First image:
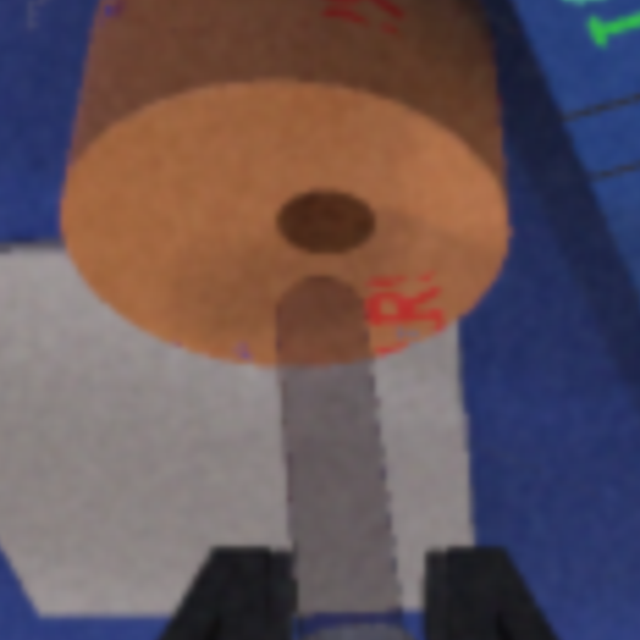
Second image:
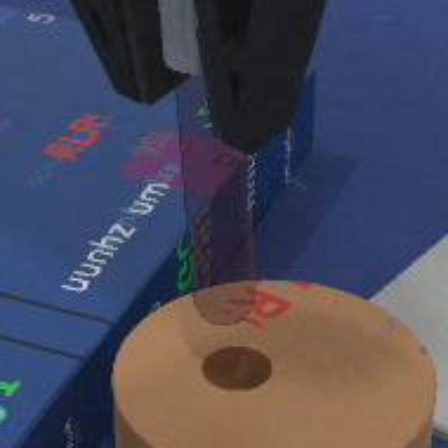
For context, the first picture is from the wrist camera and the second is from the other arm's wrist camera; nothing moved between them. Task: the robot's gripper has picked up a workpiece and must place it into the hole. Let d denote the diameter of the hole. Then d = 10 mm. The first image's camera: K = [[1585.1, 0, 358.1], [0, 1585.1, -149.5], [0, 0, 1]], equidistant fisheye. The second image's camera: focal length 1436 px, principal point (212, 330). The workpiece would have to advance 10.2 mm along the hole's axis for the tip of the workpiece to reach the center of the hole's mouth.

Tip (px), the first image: (318, 285)
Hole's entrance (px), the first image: (326, 223)
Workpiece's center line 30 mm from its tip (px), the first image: (345, 569)
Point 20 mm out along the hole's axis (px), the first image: (322, 389)
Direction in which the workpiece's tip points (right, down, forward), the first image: [-0.09, -0.59, 0.80]
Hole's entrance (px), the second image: (236, 368)
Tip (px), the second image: (225, 320)
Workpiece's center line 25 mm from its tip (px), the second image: (214, 152)
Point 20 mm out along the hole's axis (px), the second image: (238, 249)
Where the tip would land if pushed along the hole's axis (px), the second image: (225, 379)
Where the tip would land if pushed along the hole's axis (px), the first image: (319, 203)

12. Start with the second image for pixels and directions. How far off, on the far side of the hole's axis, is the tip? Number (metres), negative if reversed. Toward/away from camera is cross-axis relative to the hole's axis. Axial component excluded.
-0.0026

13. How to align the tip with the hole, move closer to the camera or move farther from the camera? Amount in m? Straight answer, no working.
Farther, 0.0026 m

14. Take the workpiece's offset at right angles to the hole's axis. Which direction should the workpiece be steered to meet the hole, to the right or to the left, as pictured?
It should be steered to the right.

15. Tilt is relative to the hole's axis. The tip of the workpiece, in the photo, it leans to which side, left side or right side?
right

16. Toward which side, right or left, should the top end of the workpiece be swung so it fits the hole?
right

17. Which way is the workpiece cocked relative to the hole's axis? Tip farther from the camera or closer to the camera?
Closer

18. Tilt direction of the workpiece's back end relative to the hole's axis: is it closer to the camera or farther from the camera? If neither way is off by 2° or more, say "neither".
Farther

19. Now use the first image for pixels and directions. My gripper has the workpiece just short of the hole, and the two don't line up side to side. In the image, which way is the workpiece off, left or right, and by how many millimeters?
Left, 0.6 mm

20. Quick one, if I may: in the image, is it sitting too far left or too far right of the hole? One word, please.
left
